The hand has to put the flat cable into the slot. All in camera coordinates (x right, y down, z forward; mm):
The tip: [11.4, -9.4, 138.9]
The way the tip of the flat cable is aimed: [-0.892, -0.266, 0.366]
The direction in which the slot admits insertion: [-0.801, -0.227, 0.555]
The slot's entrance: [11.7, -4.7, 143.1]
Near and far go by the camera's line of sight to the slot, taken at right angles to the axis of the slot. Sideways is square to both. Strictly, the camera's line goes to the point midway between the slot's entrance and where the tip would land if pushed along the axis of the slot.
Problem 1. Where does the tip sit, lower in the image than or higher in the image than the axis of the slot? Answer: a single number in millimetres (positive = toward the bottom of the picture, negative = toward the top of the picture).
-5
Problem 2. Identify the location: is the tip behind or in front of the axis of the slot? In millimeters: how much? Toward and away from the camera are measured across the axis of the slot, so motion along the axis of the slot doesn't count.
in front, 4 mm
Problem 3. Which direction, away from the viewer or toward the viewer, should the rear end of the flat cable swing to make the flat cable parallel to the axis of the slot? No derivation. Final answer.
toward
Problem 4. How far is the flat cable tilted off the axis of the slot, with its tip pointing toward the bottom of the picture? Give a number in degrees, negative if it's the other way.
-2
